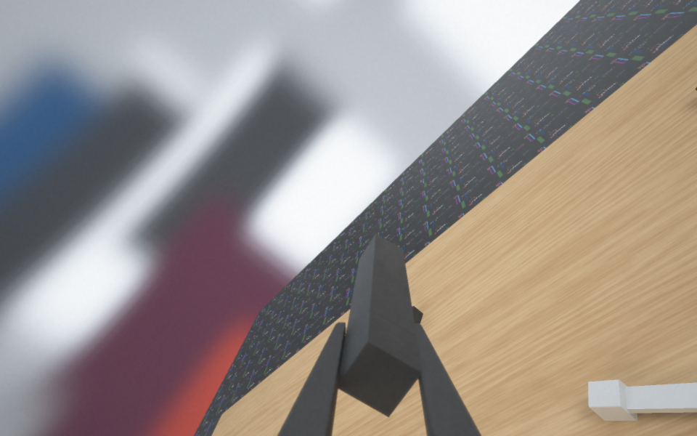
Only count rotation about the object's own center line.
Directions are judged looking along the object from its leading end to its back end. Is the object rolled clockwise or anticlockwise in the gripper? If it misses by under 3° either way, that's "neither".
anticlockwise

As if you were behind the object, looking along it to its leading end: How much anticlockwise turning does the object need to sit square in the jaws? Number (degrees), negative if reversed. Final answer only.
32

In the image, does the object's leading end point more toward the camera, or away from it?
away

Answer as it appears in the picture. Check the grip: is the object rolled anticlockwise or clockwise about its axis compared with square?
clockwise

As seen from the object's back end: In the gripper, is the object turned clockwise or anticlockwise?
clockwise
